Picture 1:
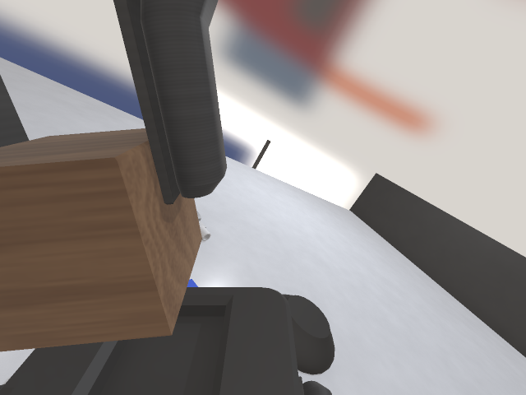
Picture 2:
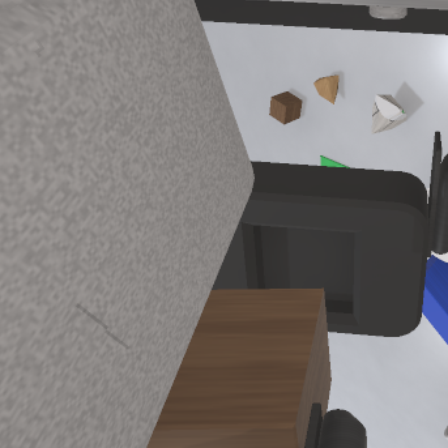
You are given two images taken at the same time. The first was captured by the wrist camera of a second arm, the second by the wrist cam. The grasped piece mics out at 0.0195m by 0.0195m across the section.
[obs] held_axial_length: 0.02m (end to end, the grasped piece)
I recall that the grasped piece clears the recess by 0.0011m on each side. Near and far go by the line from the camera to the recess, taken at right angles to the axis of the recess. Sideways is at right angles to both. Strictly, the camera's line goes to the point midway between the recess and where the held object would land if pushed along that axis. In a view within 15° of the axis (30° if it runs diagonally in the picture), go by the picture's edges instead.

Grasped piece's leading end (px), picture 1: [124, 282]
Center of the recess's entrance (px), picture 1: [165, 342]
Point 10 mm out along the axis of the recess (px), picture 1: [156, 306]
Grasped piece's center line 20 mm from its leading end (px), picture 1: [72, 145]
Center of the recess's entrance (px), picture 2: [302, 276]
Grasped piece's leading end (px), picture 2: [267, 336]
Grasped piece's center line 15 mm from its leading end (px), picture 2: [233, 435]
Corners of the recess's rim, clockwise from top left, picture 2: [249, 229], [353, 237], [351, 319], [256, 311]
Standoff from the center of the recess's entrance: 21 mm
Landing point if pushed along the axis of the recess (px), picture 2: [303, 253]
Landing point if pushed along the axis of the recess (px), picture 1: [151, 373]

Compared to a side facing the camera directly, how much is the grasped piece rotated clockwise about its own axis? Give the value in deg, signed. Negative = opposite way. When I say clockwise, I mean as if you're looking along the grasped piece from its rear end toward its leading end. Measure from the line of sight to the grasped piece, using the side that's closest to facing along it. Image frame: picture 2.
-21

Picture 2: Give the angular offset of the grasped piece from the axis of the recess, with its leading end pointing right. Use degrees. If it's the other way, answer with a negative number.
-4

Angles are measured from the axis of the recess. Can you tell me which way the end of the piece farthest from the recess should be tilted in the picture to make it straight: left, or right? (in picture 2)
Left

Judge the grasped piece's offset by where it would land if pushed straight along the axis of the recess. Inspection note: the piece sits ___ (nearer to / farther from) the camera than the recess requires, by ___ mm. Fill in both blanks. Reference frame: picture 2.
Nearer to, 6 mm

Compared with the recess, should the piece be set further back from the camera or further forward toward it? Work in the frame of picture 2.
Further back

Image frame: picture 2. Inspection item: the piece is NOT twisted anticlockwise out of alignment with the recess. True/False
False

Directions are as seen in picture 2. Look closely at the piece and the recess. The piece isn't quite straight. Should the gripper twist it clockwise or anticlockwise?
clockwise

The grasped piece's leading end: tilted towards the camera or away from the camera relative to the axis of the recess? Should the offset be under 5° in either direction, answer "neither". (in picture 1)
neither
